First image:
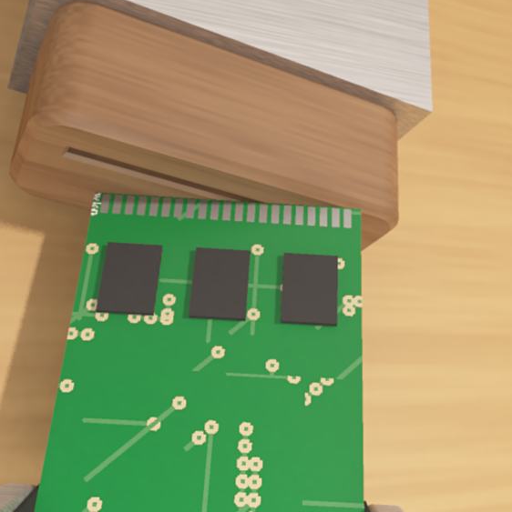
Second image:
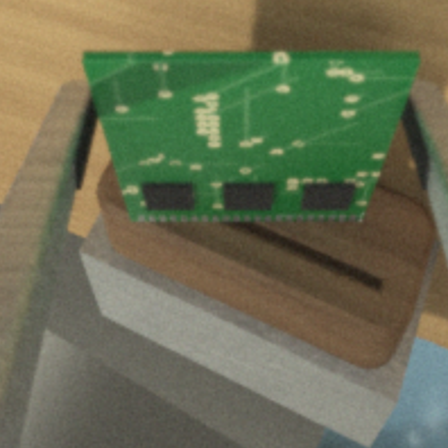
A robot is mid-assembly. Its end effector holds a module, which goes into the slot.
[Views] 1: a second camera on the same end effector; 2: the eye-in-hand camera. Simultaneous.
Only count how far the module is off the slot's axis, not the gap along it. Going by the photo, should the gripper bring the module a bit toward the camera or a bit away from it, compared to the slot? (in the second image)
A bit toward the camera, 2.6 mm.

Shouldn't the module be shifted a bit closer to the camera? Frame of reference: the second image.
Yes

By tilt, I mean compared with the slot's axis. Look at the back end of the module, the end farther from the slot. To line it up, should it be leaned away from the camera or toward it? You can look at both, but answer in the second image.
Away

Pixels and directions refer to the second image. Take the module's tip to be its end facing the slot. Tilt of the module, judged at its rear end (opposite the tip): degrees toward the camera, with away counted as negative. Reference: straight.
4.2°

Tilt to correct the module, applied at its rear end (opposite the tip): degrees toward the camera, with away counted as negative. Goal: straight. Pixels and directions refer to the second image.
-4.2°

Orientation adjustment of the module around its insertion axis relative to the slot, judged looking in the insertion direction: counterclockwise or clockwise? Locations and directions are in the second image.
clockwise

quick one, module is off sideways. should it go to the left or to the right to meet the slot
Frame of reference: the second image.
to the right

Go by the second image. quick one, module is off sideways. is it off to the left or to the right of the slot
to the left

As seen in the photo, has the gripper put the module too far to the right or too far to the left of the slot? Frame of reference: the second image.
It has put it too far to the left.
